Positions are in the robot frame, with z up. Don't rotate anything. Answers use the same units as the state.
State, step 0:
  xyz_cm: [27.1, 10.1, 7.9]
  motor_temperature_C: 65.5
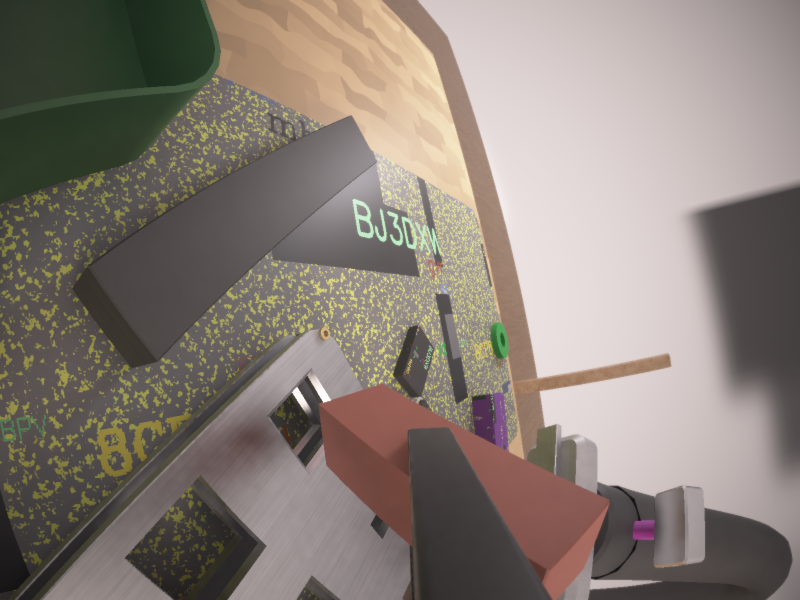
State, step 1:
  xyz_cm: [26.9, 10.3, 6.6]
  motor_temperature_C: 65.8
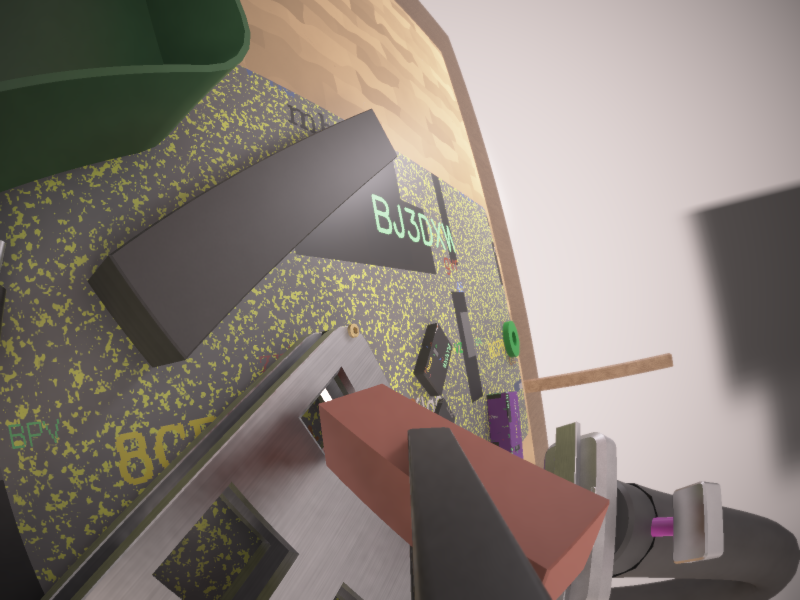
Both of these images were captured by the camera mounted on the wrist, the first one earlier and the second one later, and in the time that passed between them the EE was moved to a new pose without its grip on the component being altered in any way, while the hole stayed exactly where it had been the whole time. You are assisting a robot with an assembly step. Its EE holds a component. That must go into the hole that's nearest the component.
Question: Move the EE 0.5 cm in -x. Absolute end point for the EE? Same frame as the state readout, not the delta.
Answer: [26.4, 10.3, 6.6]
